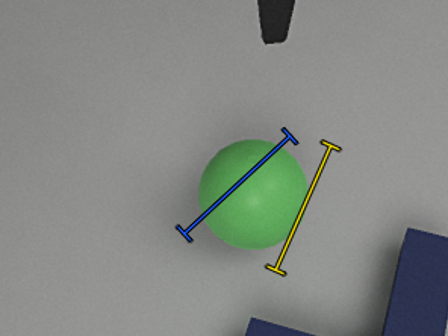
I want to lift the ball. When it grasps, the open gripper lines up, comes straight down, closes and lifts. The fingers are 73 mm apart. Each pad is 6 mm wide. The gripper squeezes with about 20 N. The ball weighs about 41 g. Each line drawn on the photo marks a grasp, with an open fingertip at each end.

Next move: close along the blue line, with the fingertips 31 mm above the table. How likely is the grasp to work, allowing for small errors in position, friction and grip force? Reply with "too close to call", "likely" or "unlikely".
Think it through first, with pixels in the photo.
Open fingertips: (184, 233) and (289, 136)
Way in: clear.
The fingers overlap it by 20 mm from their tips.
Width at the pads: 47 mm
Once gripped, the pads press on it about 15° from head-on.
Weight: about 41 g
Center of mass: (253, 194), 7 mm horizontally from the middle of where it's gripped
The pads can hold that.
Answer: likely
